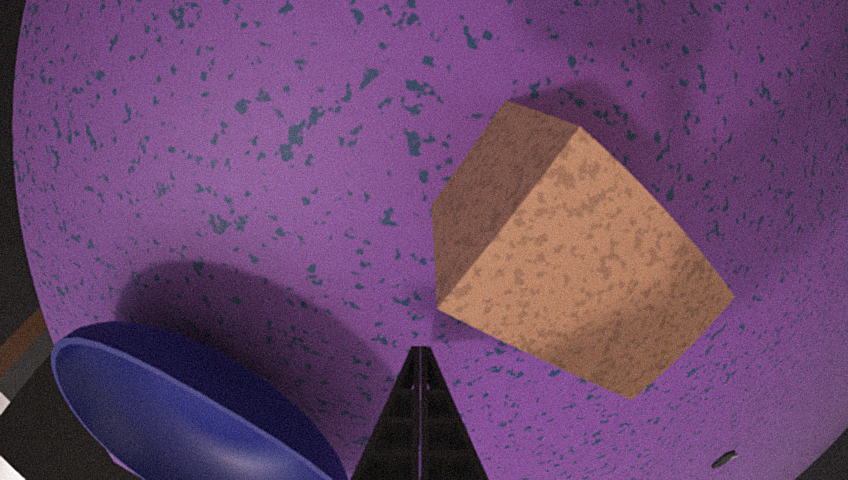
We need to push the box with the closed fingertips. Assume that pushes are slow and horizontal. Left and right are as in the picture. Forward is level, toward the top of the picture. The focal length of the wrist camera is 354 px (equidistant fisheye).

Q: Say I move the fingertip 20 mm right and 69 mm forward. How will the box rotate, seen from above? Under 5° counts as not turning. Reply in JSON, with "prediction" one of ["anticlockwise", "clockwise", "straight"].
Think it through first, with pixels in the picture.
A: The push goes from (420, 360) to (502, 147).
In the picture, it goes mostly up.
The center of mass is at (577, 246). Projected to the push's height, it's at (562, 228).
The push's line passes left of the center of mass.
Pushing up, left of the center of mass, turns it clockwise.
Answer: {"prediction": "clockwise"}
